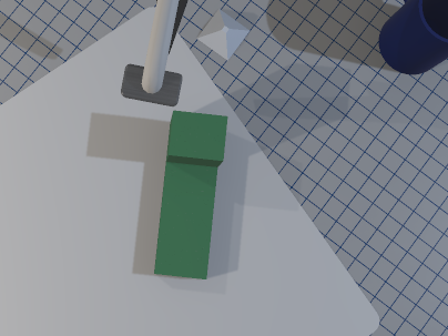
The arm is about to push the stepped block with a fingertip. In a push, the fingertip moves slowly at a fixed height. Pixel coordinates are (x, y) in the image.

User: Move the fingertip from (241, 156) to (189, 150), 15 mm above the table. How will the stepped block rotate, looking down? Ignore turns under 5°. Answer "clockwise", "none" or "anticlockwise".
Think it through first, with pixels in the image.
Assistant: In the image, it goes mostly left.
The center of mass is at (191, 175).
The push's line passes above the center of mass.
Pushing left, above the center of mass, turns it counterclockwise.
Answer: anticlockwise
